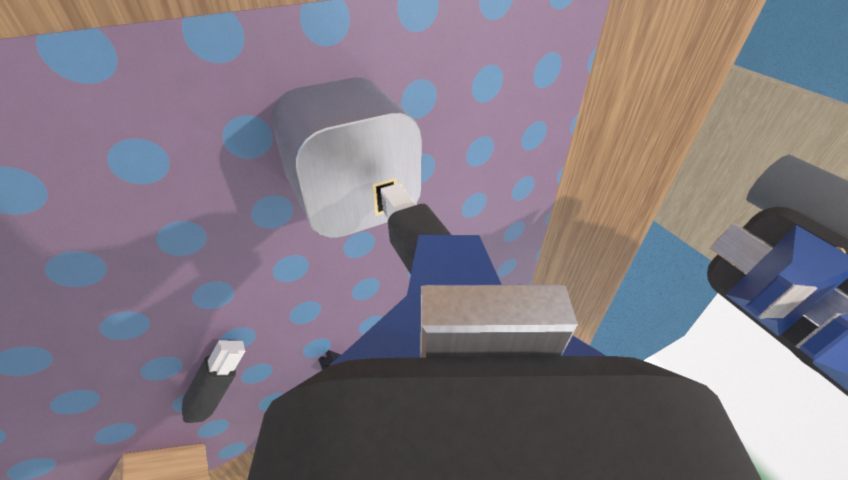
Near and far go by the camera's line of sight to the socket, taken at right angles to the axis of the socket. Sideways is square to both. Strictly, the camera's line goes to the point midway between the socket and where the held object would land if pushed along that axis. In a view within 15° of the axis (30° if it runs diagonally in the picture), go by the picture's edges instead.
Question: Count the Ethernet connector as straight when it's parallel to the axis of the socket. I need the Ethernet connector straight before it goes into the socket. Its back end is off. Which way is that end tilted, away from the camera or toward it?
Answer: Toward the camera.
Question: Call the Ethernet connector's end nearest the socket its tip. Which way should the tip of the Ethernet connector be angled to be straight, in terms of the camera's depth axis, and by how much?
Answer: Toward the camera, 2°
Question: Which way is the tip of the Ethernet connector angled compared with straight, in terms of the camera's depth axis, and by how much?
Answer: Away from the camera, 2°
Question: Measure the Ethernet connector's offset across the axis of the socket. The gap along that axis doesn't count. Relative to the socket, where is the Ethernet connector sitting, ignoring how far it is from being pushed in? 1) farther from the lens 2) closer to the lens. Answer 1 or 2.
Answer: 2
